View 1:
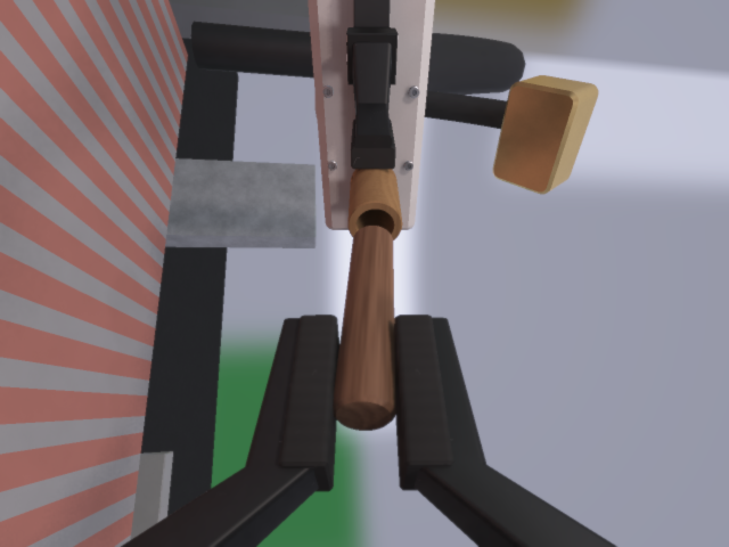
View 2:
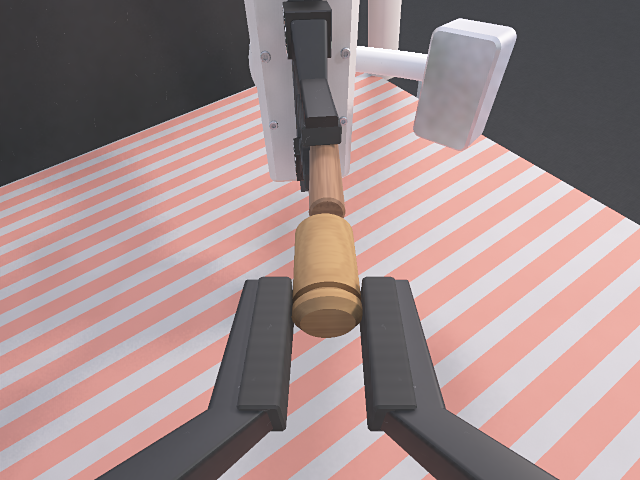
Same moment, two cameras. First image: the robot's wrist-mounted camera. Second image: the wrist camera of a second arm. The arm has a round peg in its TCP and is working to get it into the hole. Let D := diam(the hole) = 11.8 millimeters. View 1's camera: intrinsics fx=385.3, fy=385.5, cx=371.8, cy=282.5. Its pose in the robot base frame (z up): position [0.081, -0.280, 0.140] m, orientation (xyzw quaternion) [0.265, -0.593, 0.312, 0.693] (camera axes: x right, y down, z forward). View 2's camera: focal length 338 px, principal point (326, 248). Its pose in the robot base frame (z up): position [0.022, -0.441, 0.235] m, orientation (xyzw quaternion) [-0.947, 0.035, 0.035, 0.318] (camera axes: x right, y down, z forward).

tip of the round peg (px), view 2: (327, 214)
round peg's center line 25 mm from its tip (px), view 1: (369, 302)
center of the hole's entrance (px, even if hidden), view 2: (324, 234)
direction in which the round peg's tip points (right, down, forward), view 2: [0.03, 0.69, -0.72]
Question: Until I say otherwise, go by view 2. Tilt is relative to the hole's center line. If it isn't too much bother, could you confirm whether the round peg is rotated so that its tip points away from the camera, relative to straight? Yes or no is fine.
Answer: No
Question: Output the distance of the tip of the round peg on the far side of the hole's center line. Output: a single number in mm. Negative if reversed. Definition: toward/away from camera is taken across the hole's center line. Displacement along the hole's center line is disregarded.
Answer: 0.8
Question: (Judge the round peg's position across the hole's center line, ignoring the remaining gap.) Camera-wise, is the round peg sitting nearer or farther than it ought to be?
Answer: farther
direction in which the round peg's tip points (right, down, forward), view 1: [0.03, -0.66, 0.75]
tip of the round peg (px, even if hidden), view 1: (373, 241)
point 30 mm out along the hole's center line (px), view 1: (377, 292)
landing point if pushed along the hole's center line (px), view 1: (372, 222)
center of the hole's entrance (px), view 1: (375, 225)
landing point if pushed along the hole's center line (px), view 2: (328, 236)
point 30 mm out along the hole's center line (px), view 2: (321, 174)
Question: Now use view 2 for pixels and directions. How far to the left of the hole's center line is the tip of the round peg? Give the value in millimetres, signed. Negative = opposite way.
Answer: -1.2
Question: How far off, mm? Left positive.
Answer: -1.2 mm
